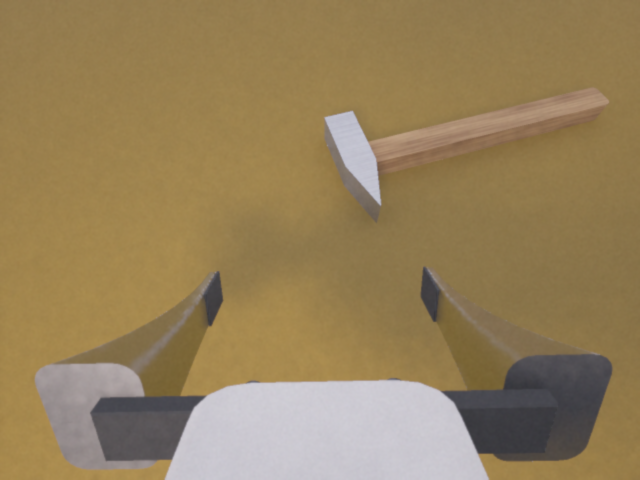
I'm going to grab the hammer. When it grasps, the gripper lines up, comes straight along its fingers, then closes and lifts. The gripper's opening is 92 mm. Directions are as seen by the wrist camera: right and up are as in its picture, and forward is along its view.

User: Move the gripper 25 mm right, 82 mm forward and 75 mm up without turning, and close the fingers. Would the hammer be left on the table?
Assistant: No

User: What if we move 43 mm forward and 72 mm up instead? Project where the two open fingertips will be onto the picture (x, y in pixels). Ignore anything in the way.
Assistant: [241, 151] and [400, 148]

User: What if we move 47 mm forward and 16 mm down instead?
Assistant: [242, 302] and [399, 299]

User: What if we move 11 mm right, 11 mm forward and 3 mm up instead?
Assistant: [250, 277] and [438, 273]

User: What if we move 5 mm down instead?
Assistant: [221, 297] and [421, 293]

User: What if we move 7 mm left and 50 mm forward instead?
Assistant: [232, 275] and [387, 272]

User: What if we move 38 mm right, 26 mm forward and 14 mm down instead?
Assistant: [307, 305] and [480, 301]

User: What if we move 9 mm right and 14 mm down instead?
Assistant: [241, 316] and [441, 312]
